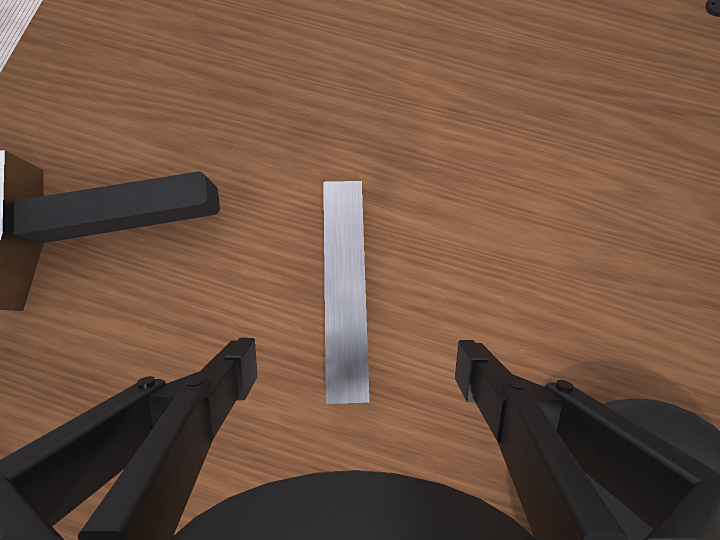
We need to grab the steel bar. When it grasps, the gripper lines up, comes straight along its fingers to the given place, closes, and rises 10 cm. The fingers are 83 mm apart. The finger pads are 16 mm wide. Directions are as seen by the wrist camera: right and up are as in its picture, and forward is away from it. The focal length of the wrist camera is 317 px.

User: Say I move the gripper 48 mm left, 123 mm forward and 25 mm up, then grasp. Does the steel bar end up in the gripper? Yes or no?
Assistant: No

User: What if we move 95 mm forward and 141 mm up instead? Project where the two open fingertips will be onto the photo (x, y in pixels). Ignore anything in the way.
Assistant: (299, 123) and (416, 125)

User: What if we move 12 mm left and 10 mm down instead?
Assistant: (226, 381) and (426, 383)
